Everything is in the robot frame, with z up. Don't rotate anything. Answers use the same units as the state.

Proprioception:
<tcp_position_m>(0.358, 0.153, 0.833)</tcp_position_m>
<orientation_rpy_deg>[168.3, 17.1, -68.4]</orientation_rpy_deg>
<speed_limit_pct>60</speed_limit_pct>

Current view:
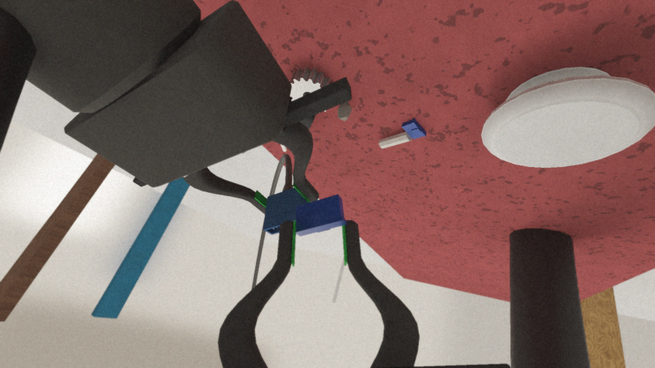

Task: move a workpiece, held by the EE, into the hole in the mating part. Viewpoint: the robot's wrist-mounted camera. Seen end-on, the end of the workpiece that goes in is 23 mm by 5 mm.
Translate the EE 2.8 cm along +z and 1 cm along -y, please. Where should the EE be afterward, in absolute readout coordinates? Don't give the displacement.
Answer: (0.358, 0.143, 0.861)
